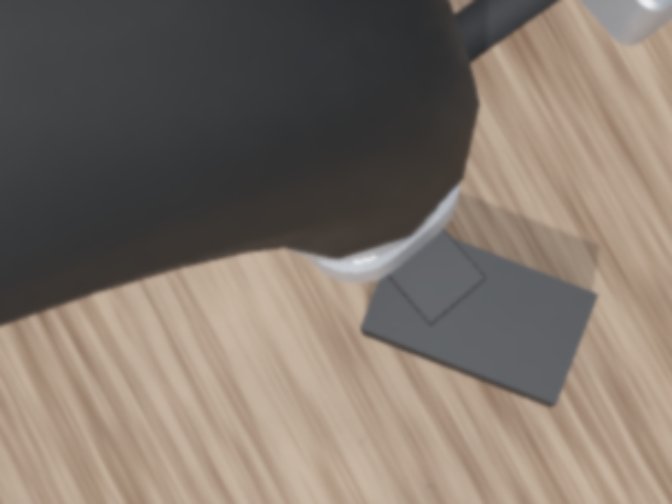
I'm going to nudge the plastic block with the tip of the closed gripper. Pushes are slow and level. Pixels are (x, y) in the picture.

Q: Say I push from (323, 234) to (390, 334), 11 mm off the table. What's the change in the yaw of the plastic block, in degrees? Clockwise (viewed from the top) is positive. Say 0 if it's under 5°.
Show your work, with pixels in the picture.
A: In the picture, it goes mostly down.
The center of mass is at (478, 315).
The push's line passes left of the center of mass.
Pushing down, left of the center of mass, turns it counterclockwise.
Answer: -23
